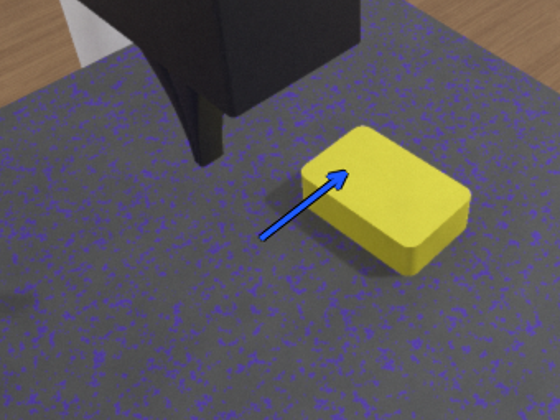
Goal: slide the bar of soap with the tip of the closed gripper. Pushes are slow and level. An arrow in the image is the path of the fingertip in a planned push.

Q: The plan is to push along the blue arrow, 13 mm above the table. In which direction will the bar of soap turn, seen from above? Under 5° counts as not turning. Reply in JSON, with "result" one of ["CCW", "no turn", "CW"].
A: {"result": "CW"}
